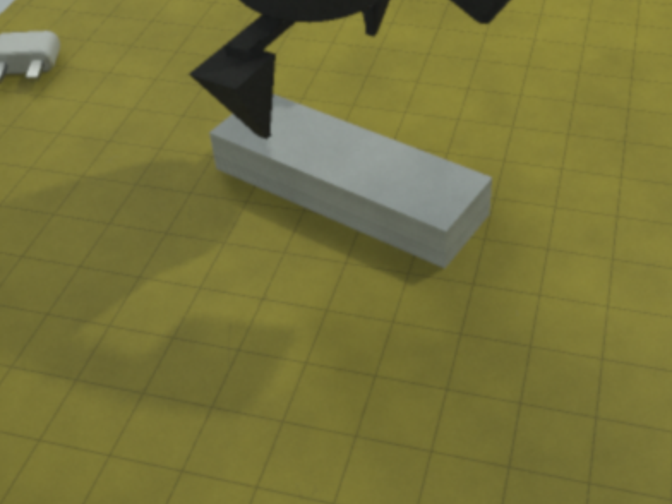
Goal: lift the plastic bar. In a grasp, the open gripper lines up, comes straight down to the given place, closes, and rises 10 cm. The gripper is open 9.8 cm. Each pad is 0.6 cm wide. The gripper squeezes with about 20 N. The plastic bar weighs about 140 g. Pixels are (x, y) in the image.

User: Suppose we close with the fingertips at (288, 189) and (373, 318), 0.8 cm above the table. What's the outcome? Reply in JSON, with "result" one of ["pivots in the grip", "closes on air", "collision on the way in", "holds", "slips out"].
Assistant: {"result": "collision on the way in"}
